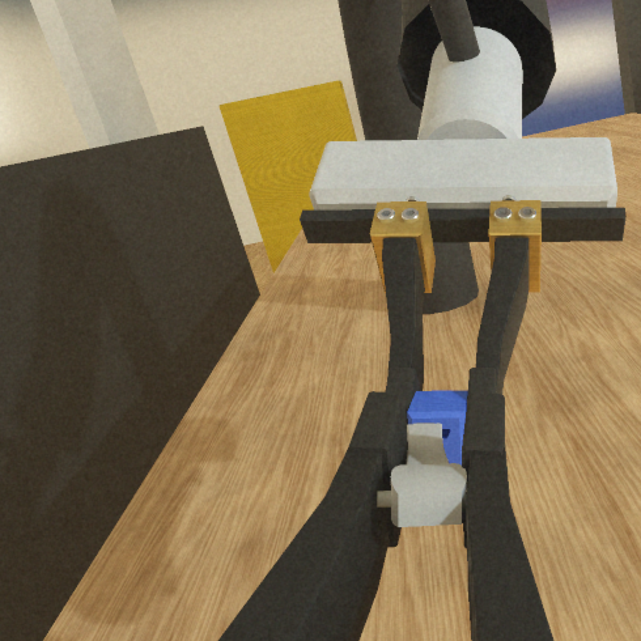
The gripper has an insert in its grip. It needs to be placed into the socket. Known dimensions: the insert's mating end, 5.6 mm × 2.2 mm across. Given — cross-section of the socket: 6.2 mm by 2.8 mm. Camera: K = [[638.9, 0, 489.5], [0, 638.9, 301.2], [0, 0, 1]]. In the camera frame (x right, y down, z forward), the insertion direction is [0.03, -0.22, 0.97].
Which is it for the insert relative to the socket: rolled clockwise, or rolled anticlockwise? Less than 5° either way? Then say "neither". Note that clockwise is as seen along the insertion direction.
neither
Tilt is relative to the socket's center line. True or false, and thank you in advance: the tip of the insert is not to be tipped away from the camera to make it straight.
True
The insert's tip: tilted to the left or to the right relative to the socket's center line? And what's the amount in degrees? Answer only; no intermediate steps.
left, 6°
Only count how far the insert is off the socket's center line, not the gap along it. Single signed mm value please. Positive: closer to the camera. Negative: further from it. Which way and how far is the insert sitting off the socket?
1
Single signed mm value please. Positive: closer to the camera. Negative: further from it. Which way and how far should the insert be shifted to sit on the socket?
-1
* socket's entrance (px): (438, 434)
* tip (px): (423, 426)
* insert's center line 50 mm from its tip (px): (428, 493)
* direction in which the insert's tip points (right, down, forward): [-0.12, -0.04, 0.99]
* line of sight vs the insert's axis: 13°
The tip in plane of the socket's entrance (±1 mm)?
yes
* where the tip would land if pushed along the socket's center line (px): (423, 425)
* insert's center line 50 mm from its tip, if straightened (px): (384, 544)
